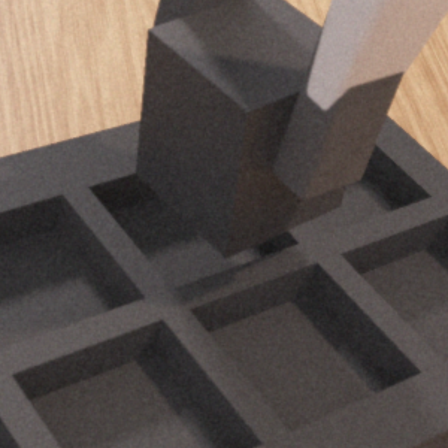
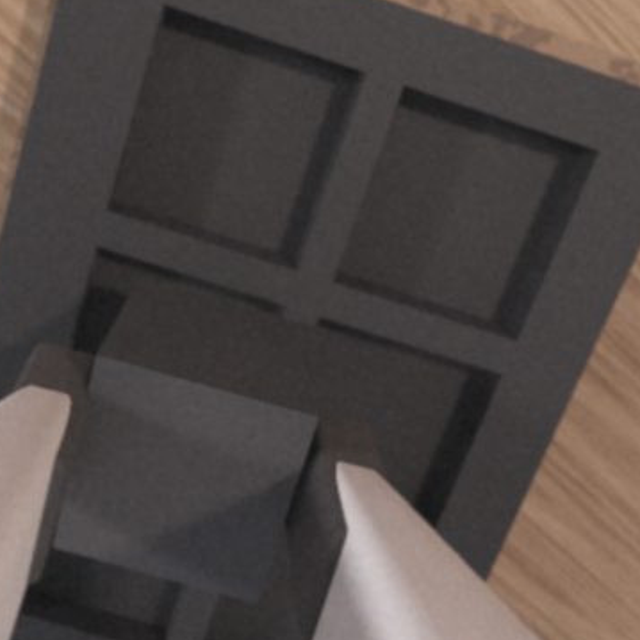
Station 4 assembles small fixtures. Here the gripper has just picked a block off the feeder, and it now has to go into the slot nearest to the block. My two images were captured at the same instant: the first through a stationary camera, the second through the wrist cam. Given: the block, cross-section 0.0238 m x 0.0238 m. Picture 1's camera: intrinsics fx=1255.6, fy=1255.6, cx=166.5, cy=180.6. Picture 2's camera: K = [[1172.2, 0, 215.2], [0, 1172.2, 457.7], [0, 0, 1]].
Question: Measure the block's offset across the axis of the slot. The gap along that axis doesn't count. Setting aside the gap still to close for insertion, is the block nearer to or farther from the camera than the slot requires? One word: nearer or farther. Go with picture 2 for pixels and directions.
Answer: nearer
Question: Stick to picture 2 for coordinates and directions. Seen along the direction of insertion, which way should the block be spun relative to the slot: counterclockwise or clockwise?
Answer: It should be spun clockwise.
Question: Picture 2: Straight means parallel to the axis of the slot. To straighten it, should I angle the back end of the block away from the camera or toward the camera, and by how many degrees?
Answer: Toward the camera, 4 degrees
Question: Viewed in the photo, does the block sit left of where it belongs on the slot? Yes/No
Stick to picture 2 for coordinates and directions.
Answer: No
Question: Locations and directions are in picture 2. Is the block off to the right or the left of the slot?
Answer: It's off to the right.
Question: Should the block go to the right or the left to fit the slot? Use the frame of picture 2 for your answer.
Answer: It should go to the left.
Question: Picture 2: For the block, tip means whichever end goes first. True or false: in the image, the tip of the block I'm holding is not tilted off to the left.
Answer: True
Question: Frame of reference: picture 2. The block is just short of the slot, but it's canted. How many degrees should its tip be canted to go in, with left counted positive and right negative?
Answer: +4°
